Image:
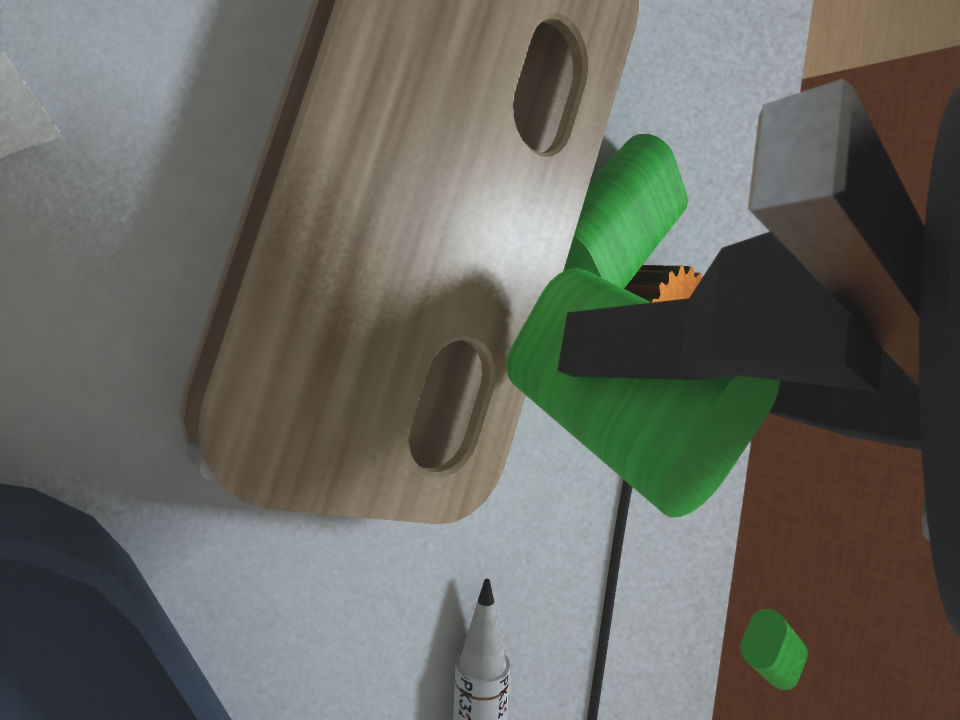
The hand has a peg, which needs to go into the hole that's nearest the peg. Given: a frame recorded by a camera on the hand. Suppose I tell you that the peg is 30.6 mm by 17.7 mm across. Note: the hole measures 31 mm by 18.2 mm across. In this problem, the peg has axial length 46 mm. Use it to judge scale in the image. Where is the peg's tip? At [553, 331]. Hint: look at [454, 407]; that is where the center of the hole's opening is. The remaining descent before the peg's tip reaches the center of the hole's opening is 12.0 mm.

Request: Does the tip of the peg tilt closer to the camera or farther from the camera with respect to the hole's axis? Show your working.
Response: If it were straight, the peg would be seen about 47° from end-on
It's seen about 46° from end-on
Its back end leans 47 - 46 = 1° closer to the camera, so its tip points farther from the camera
Answer: farther
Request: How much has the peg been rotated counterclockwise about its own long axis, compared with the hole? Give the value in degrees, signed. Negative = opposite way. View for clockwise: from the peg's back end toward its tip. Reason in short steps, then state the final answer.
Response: Across its tip, its midline runs from [520, 387] to [587, 271]
Matched to the hole, that would run from [520, 387] to [587, 271]
So it's rolled about 0°
Answer: 0
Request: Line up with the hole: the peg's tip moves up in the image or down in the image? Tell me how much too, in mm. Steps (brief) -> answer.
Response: Tip at [553, 331], hole at [454, 407]
Gap along the axis ≈ 12.0 mm
Pushed straight in, it lands at [516, 325]
Its miss has a component of 94.2 px up in the image
Scale that way ≈ 4.26 px/mm
Offset = 94.2 / 4.26 = 22.1 mm
Answer: down, 22.1 mm
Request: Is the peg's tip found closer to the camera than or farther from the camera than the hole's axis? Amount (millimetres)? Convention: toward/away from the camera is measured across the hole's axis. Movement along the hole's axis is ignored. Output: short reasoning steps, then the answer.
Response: Tip at [553, 331], hole at [454, 407]
Gap along the axis ≈ 12.0 mm
Pushed straight in, it lands at [516, 325]
Its miss has a component of 41.8 px farther from the camera
Scale that way ≈ 3.2 px/mm
Offset = 41.8 / 3.2 = 13.1 mm
Answer: farther, 13.1 mm
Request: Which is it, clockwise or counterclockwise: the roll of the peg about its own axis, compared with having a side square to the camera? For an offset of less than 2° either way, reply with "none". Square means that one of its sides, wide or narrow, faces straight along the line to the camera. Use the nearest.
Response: counterclockwise
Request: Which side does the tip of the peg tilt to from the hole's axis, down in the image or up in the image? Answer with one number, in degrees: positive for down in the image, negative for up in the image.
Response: -18
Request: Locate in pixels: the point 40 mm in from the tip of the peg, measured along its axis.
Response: [691, 423]
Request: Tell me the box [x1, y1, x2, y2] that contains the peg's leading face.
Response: [506, 268, 598, 389]
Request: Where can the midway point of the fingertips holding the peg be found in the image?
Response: [604, 360]
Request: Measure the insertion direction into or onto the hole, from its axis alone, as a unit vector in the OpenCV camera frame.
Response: [-0.63, -0.15, 0.76]
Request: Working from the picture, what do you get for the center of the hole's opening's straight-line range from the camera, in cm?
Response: 12.9 cm
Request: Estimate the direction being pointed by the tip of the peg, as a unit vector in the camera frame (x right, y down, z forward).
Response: [-0.50, -0.44, 0.75]
